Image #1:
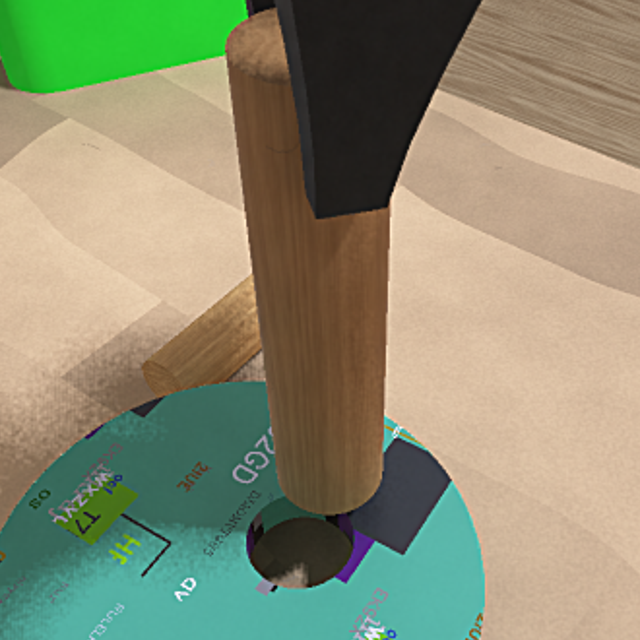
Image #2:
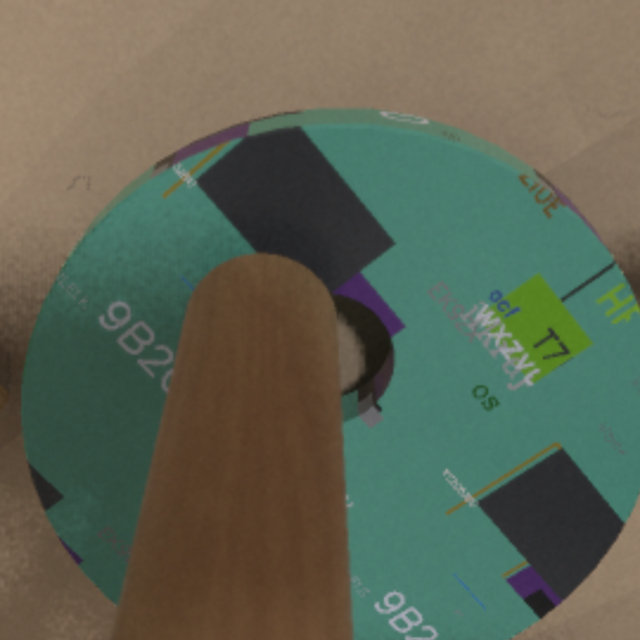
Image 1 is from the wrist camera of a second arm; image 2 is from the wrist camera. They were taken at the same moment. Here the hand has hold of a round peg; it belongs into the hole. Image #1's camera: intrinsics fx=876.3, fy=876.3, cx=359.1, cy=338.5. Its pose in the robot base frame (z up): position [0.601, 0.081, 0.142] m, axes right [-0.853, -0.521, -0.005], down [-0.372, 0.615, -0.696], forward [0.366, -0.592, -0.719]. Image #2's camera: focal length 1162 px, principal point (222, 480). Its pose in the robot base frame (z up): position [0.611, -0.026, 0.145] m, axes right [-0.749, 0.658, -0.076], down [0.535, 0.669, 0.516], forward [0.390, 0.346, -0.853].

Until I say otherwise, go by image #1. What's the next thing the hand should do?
Shift the round peg 5.7 mm left and 8.5 mm toward the camera. Then guide it straight in.
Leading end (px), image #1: (329, 469)
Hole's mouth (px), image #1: (300, 539)
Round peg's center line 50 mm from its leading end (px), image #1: (319, 234)
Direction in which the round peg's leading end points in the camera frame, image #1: [0.00, 0.69, 0.73]
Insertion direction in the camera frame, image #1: [0.01, 0.70, 0.72]
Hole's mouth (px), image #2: (321, 361)
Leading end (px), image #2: (260, 326)
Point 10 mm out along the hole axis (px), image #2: (320, 398)
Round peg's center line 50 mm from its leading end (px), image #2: (237, 589)
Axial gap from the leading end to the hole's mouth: 6.8 mm
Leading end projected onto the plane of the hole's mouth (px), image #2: (263, 303)
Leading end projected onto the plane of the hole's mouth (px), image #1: (331, 492)
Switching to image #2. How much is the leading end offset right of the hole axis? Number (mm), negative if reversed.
-7.3
